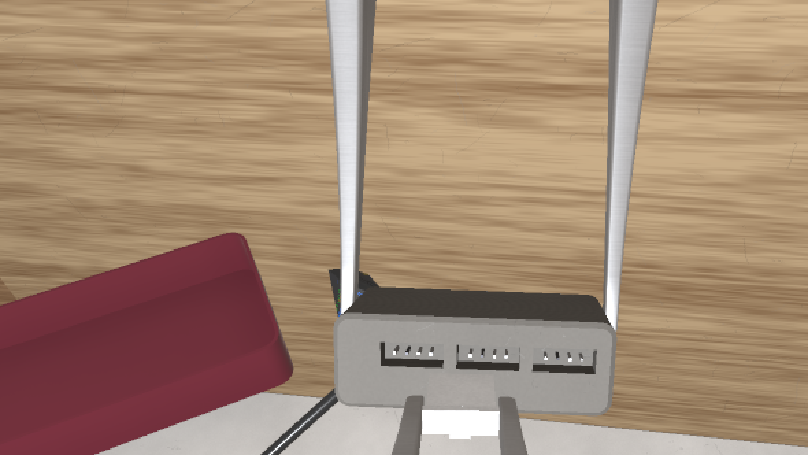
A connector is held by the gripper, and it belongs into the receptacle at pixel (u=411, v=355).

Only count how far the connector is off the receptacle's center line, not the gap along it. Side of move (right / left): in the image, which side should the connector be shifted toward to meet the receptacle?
Left
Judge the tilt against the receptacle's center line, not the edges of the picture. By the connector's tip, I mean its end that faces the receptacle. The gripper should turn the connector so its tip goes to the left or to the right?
So the tip goes to the right.
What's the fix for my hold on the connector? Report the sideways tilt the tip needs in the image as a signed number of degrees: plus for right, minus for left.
6°
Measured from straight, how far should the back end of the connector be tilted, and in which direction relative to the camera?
8°, toward the camera
